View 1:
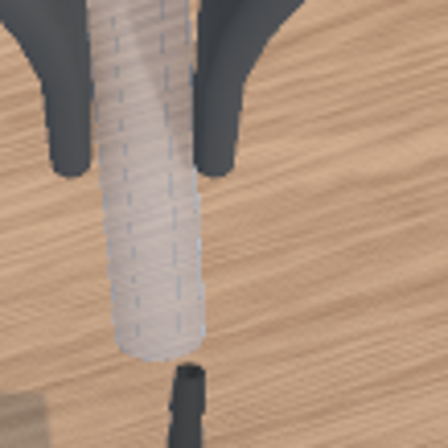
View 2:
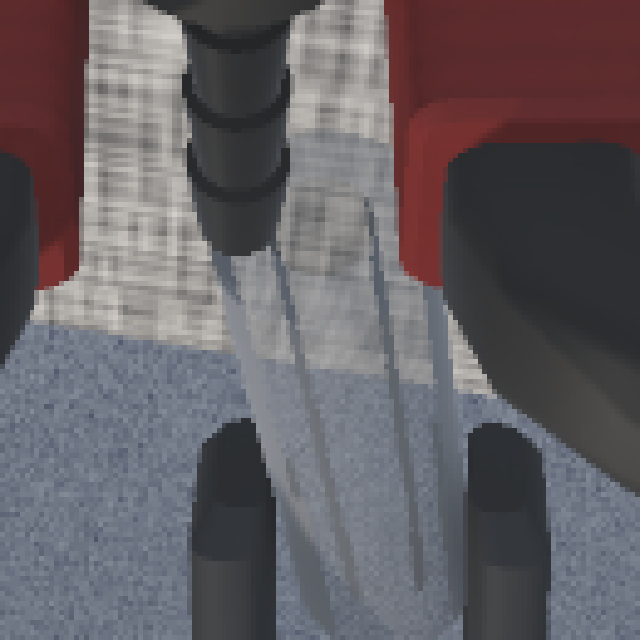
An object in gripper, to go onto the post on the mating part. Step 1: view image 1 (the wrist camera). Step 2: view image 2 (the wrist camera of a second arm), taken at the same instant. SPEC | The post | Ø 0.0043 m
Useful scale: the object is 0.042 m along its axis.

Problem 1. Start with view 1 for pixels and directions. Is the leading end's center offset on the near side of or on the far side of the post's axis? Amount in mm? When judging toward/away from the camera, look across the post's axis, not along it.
Far side, 2 mm

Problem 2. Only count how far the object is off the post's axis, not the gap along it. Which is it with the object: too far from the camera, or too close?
Too far from the camera, 2 mm.

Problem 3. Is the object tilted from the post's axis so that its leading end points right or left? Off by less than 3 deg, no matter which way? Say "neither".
Right

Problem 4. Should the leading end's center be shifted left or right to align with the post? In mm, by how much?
Right, 4 mm

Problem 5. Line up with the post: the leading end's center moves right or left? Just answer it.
Right

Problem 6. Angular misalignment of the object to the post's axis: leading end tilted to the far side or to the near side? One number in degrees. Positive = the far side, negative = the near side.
-2

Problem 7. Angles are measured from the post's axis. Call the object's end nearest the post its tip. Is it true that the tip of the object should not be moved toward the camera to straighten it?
Yes

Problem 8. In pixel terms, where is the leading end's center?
(160, 337)

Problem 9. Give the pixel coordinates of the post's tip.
(190, 371)

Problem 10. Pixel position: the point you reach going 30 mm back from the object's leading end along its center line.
(142, 86)

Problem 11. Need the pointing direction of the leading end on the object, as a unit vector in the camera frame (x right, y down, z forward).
[0.08, 0.81, 0.58]

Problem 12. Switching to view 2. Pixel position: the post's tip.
(238, 221)

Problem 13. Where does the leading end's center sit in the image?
(321, 226)

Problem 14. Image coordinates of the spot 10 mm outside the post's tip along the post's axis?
(239, 332)

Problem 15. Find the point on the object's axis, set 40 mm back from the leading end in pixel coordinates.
(382, 557)

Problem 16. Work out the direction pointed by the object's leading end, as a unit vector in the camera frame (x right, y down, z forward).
[-0.16, -0.49, -0.86]

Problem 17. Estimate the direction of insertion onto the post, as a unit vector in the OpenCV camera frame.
[-0.06, -0.52, -0.85]

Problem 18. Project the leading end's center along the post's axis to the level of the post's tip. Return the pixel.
(322, 187)

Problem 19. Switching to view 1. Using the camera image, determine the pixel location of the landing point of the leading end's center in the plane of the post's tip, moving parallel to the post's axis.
(158, 361)

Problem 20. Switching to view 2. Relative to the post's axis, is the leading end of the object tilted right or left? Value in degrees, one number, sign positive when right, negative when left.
-6

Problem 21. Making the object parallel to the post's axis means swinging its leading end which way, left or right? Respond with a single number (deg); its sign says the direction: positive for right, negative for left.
6
